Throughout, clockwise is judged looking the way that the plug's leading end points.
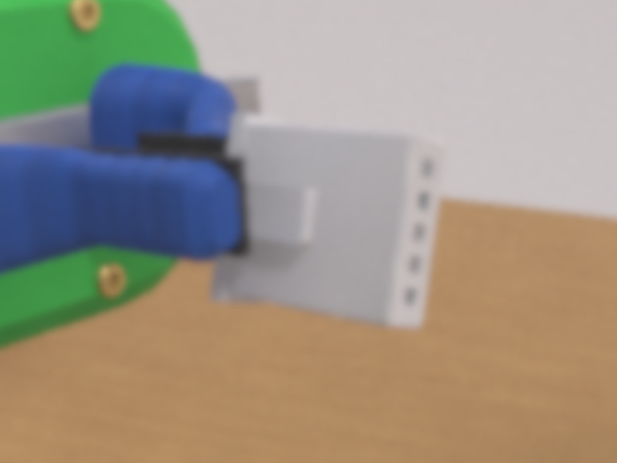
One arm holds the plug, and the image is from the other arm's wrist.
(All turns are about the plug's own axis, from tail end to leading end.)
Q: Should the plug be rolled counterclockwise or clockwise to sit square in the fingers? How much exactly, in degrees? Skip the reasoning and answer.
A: clockwise, 15°
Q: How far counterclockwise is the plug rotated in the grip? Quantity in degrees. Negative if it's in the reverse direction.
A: +15
